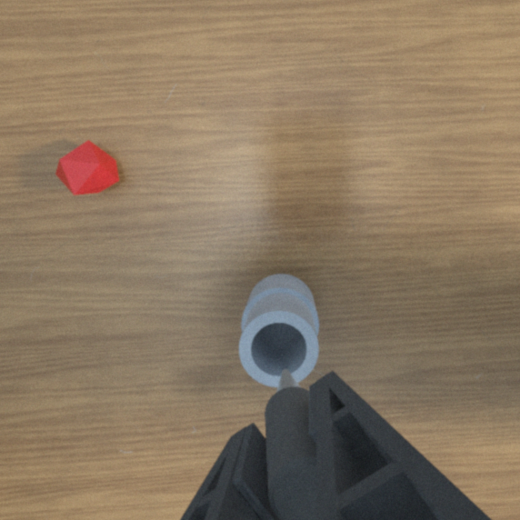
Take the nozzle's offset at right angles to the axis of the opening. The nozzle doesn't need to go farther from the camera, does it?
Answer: No, it doesn't.

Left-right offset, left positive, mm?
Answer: -2.4 mm

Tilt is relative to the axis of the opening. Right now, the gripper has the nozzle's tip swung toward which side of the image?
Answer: Left

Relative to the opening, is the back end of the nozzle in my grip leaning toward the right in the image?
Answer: Yes

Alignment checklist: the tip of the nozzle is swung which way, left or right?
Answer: left
